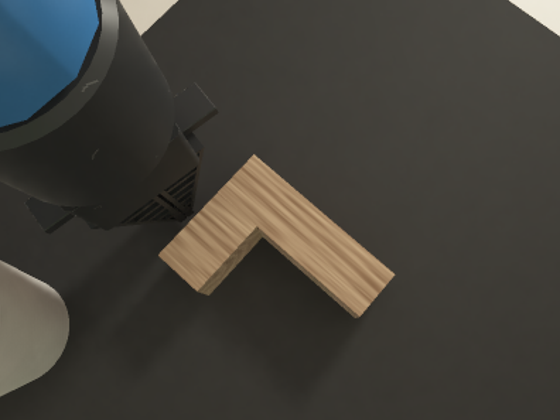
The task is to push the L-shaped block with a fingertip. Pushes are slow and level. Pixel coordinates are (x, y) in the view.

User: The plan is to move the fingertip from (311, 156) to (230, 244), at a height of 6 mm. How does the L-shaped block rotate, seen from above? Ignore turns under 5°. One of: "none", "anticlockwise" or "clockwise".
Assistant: anticlockwise
